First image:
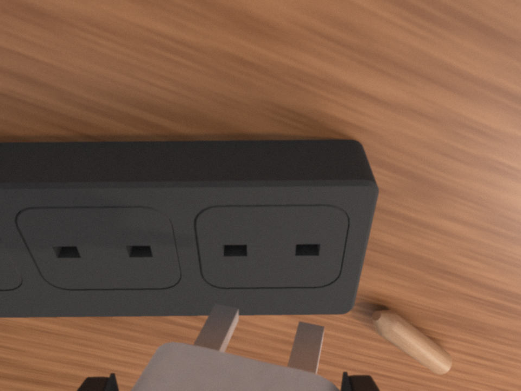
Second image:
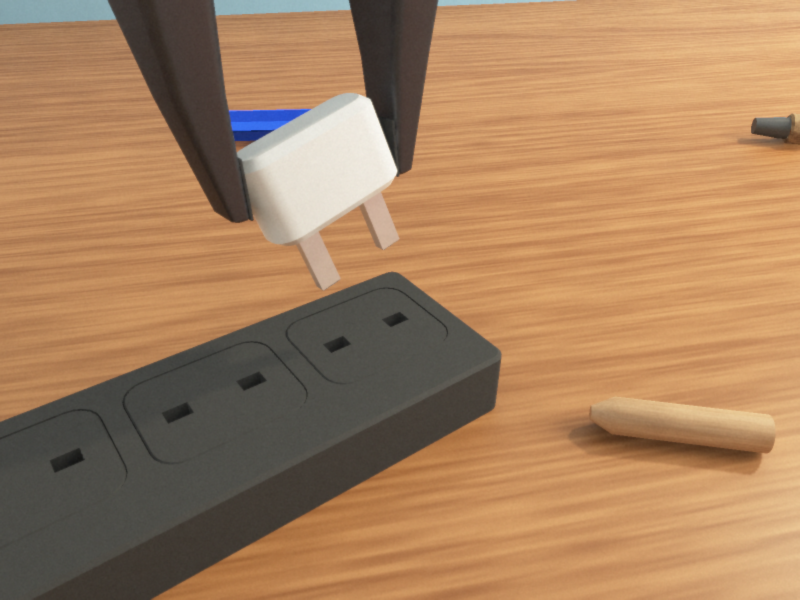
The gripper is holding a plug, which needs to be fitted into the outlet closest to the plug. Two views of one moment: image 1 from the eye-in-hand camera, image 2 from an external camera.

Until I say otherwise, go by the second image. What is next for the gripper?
Tilt the plug's back end 20 degrees to the right and 2 degrees toward the viewer, pivoting on its tip. Move the plug 1.8 mm to the right. Then guide it straight in.

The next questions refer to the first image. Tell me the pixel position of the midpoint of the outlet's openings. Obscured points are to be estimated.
[271, 250]

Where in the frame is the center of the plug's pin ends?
[268, 319]

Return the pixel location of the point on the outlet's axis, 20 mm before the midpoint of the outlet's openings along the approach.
[273, 304]

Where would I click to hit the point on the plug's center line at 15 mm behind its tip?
[252, 364]

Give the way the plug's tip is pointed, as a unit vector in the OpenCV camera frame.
[0.26, -0.43, 0.87]

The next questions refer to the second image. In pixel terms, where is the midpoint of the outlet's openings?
[366, 331]

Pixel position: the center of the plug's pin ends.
[359, 263]

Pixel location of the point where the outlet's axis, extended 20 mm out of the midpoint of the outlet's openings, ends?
[365, 278]

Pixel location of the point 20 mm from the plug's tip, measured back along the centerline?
[333, 205]

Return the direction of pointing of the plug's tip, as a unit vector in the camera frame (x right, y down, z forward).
[0.33, 0.78, 0.54]

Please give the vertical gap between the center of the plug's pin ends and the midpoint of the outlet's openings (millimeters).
25.3

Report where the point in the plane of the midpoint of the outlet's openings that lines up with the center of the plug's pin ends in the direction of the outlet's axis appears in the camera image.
[361, 331]

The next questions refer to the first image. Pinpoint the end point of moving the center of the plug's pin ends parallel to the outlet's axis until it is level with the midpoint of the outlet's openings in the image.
[266, 248]
